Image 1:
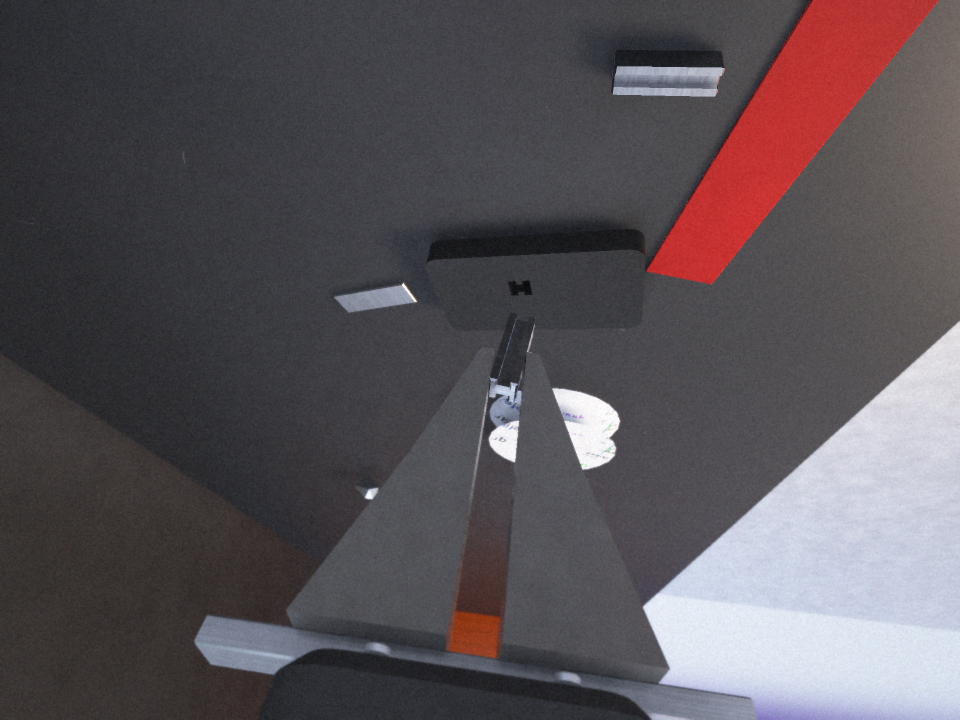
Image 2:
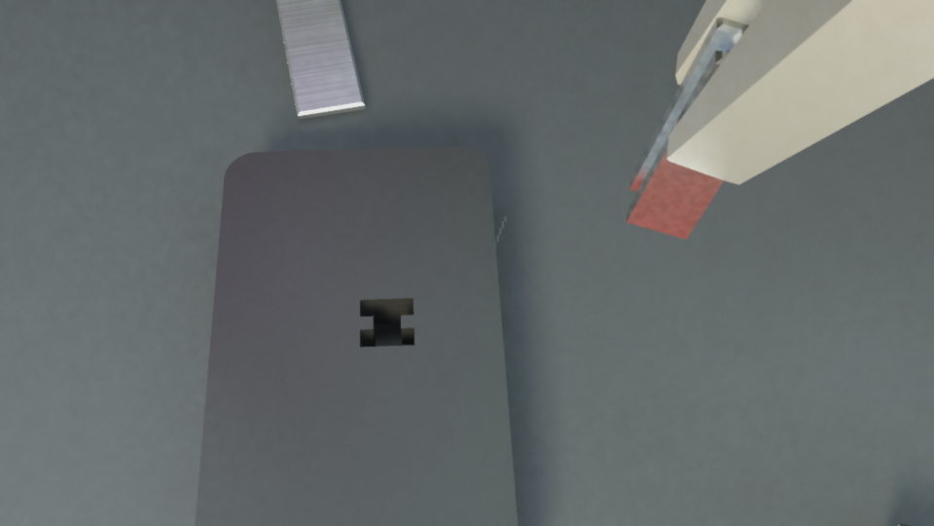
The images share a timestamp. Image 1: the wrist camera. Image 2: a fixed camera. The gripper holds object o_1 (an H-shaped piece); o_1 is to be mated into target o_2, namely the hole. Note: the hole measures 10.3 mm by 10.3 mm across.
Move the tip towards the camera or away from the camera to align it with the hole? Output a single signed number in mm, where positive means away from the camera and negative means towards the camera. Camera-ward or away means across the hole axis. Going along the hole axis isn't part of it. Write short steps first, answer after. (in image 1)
Image 1: tip at (521, 323), hole at (520, 288)
Image 2: tip at (656, 210), hole at (387, 322)
Let g be the gap along the axis, d the offset away from image 1's camera, and s the offset to the right in image 1
s ≈ 2.4 mm
In image 1 it looks 12.3 mm out along the axis: 0.77 g + 0.64 d = 12.3
In image 2 it looks 40.8 mm across the axis (right is positive): -0.96 d - 0.28 s = 40.8
Solving: g = 51.9 mm, d = -43.2 mm
Final answer: +43.2

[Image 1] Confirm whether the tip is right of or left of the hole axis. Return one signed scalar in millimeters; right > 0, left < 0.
+2.4

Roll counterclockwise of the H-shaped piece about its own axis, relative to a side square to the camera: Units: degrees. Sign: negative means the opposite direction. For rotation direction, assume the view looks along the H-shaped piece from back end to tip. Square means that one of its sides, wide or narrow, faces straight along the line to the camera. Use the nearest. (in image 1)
+5

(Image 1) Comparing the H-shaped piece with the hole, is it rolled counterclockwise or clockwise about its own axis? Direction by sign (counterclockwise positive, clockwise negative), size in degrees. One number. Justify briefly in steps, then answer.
Across its tip, its midline runs from (511, 321) to (532, 326)
Matched to the hole, that would run from (511, 323) to (532, 324)
So it's rolled about 13° clockwise
Final answer: -13

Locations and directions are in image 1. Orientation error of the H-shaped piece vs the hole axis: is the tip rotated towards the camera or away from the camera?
away

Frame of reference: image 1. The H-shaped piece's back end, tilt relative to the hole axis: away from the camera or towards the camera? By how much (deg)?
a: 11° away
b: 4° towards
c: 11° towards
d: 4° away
c

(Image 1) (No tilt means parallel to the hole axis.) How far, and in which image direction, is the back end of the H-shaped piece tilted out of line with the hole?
7° to the left

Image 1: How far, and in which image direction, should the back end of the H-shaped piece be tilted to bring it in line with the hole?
7° to the right

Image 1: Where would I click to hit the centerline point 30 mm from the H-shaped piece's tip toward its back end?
(503, 386)

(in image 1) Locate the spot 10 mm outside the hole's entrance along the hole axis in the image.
(518, 305)

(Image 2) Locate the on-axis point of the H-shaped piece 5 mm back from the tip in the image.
(669, 188)

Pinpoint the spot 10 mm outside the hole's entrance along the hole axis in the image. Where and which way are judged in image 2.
(384, 295)

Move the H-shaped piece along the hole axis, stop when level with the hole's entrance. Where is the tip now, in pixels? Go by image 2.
(610, 369)

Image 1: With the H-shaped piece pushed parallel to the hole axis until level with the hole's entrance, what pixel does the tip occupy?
(533, 220)

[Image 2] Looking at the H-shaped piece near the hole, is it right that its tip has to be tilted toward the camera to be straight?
No

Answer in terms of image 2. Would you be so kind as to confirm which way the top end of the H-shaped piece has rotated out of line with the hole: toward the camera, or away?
Away
